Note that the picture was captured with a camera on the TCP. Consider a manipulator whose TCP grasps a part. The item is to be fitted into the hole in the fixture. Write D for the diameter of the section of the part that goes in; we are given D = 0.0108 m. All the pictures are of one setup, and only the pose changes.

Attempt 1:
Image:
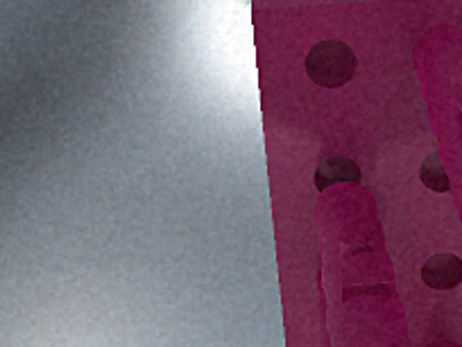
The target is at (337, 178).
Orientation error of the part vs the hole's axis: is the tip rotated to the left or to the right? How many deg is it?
left, 2.5°
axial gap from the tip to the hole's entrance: 7.9 mm

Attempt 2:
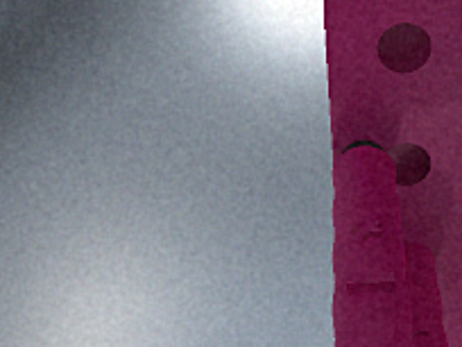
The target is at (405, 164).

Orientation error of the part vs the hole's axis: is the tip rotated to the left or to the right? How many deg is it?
left, 0.3°
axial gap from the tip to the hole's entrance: 1.6 mm

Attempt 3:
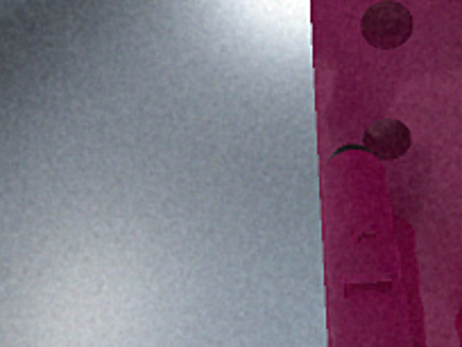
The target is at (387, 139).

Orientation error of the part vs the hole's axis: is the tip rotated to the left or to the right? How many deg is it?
left, 2.5°
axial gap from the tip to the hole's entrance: 10.8 mm

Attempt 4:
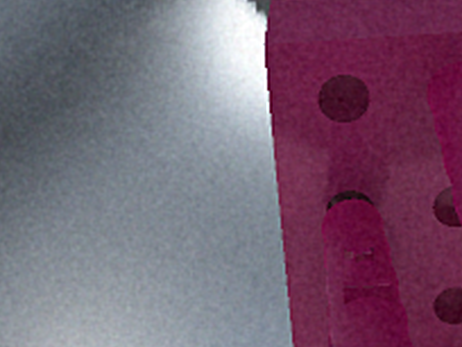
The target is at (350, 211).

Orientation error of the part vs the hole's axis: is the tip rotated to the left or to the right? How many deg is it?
left, 2.2°
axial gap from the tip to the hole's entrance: 2.3 mm
